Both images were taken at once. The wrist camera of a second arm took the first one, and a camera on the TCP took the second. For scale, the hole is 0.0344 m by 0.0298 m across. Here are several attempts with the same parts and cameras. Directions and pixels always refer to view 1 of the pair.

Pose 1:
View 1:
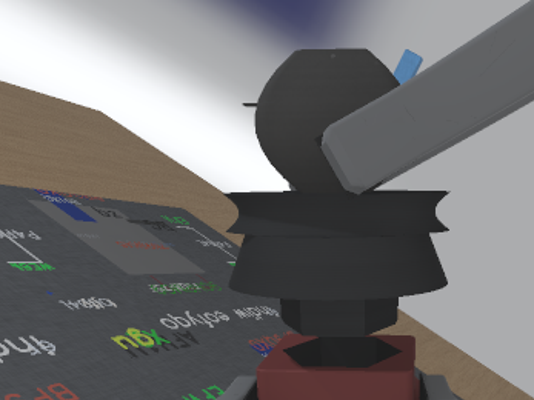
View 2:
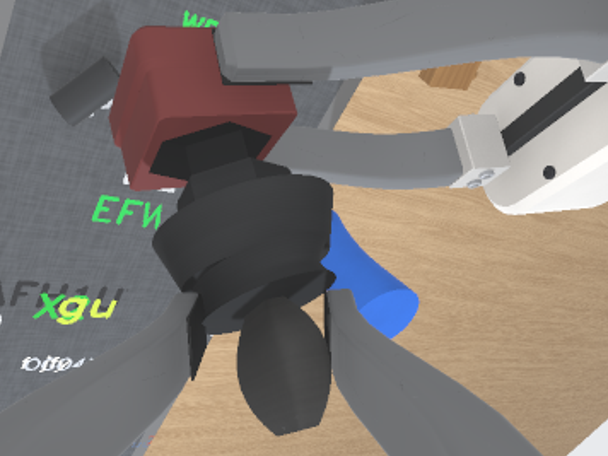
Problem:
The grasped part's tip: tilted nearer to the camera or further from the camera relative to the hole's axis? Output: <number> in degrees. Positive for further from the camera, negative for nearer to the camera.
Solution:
0
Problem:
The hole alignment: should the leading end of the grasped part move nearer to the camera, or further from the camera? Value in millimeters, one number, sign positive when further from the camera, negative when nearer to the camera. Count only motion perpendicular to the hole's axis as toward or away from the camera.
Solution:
4
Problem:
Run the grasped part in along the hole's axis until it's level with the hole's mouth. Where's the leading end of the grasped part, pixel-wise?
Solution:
(340, 354)
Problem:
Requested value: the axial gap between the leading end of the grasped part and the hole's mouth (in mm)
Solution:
9 mm

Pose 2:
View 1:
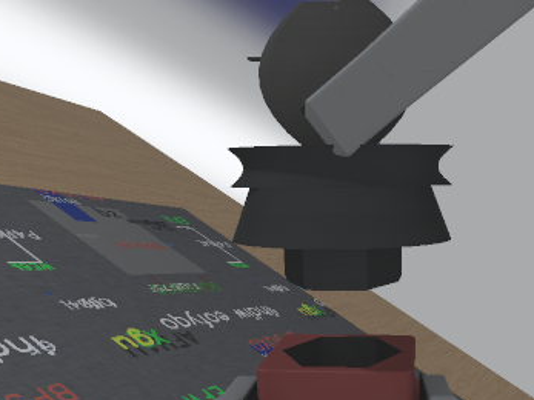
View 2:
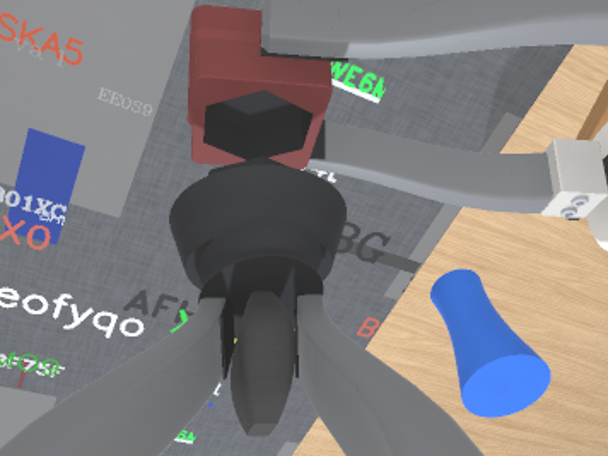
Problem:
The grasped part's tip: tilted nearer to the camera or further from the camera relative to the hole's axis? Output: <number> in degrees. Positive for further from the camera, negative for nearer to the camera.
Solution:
0
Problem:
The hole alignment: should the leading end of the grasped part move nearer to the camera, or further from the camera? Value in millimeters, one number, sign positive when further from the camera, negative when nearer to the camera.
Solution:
0
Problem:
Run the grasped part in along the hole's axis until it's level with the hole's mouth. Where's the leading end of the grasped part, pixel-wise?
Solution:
(344, 350)
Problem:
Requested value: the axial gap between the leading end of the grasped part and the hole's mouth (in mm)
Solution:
20 mm

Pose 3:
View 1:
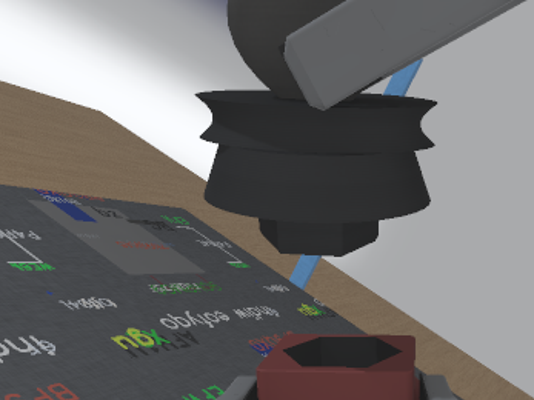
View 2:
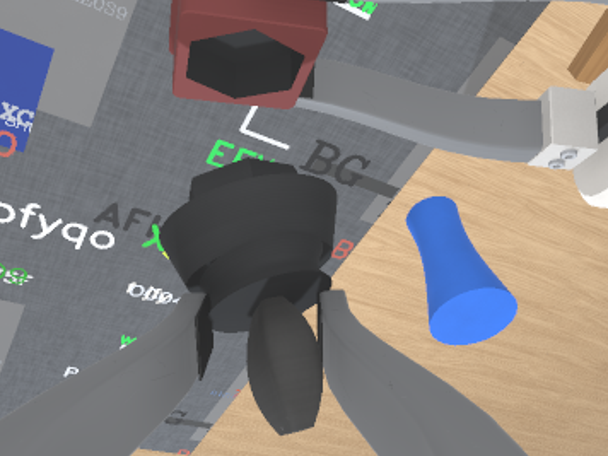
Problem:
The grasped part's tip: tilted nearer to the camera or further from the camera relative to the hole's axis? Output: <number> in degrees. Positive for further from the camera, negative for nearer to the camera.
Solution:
13
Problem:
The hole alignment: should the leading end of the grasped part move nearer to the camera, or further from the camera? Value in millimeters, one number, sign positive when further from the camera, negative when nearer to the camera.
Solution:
-1
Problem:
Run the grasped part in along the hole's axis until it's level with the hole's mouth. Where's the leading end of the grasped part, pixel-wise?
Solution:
(323, 350)
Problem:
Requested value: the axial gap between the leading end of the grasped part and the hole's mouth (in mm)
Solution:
31 mm

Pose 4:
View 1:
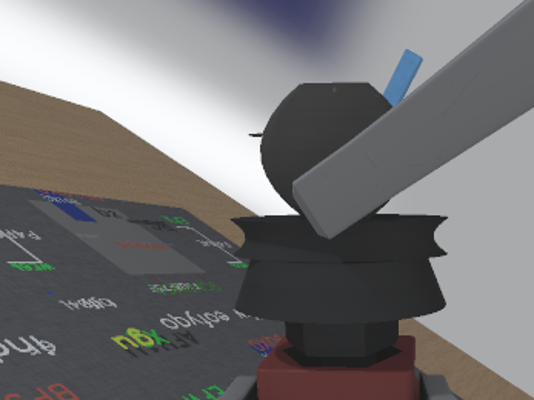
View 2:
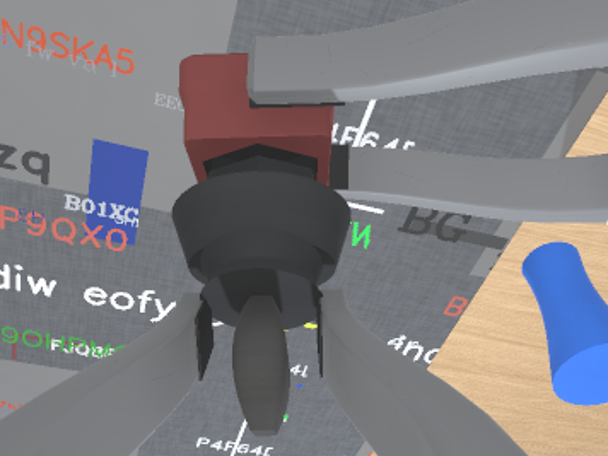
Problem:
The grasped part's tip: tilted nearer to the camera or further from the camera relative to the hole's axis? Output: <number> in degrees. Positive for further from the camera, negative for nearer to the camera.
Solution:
0
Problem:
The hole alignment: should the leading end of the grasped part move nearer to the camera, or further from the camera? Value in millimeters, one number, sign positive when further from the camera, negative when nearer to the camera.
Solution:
0
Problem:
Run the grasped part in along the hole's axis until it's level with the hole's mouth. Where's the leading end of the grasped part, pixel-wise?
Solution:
(341, 350)
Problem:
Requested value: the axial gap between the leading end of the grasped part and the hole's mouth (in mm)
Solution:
2 mm

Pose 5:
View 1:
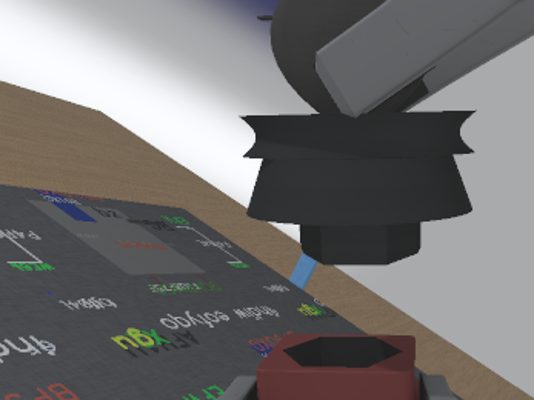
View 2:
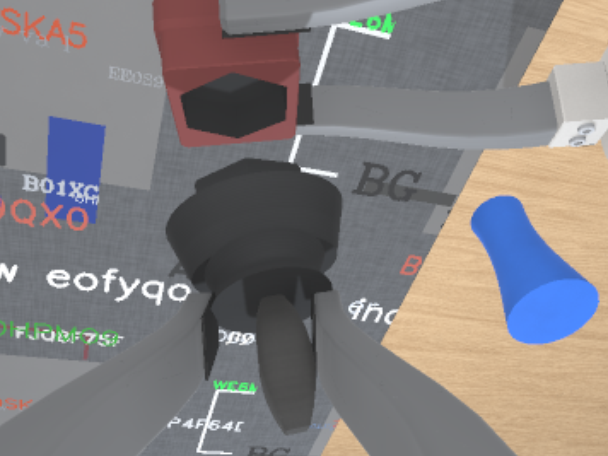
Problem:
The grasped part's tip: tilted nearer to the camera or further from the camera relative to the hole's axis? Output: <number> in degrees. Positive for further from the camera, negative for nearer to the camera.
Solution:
5
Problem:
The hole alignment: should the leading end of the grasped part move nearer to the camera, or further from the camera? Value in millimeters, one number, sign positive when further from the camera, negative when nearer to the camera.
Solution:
2
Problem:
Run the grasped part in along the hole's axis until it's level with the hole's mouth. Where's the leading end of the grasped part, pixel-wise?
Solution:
(362, 352)
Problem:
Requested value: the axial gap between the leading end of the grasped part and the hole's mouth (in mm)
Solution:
27 mm

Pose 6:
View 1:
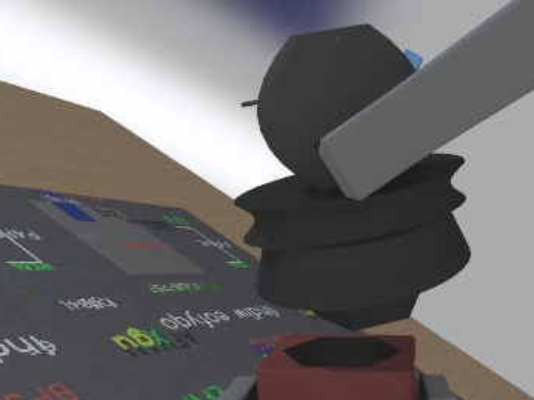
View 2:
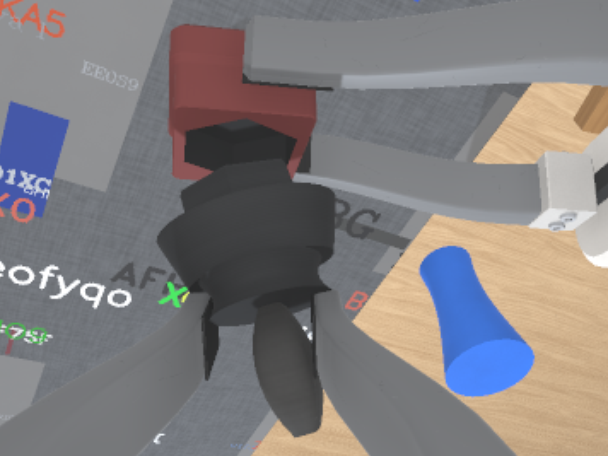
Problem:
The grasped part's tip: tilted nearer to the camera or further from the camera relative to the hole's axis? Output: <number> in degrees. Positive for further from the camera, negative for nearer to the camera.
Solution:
16
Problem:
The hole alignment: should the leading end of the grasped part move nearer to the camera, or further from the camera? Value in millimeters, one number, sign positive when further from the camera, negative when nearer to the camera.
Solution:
0
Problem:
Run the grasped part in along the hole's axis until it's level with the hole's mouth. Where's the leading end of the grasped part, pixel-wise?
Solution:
(369, 349)
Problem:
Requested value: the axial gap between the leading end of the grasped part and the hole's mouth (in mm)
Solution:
13 mm
